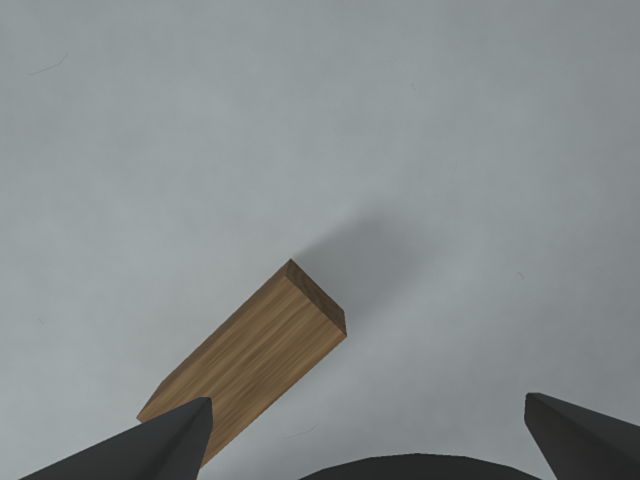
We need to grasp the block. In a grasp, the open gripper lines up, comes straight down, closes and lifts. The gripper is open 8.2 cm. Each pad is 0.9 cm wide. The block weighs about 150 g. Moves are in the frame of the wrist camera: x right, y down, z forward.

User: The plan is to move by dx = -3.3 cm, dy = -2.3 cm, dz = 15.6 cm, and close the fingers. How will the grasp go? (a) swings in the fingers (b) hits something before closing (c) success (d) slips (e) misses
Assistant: d

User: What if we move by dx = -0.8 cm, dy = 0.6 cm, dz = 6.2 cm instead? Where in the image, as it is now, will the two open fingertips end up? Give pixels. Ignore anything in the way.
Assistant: (230, 368) and (434, 365)

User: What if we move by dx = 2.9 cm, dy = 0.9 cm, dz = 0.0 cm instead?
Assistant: (322, 446) and (635, 442)

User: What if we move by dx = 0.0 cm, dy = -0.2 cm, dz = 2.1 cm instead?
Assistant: (228, 377) and (493, 373)

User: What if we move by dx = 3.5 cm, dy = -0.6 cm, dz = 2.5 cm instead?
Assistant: (341, 363) and (599, 359)

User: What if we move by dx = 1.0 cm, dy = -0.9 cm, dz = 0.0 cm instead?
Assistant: (252, 378) and (564, 373)

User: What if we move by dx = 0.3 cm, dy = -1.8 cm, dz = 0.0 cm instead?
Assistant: (223, 342) and (535, 337)
